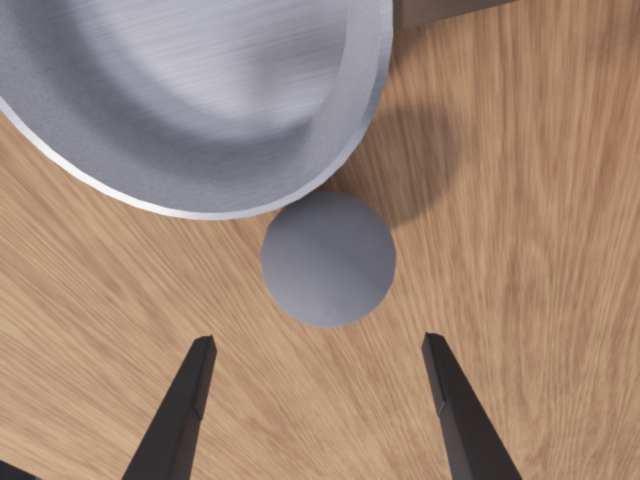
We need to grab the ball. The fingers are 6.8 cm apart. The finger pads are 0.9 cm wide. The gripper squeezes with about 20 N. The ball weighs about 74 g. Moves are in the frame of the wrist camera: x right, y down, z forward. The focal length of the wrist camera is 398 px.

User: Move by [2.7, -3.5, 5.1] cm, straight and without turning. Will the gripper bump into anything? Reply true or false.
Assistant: true
